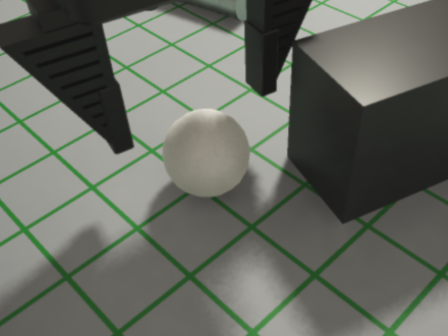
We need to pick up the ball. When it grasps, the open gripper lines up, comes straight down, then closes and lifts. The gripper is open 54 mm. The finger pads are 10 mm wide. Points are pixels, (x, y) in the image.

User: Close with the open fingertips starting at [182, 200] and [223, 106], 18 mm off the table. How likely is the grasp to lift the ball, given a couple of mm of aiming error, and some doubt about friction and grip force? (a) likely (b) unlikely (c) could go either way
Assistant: a
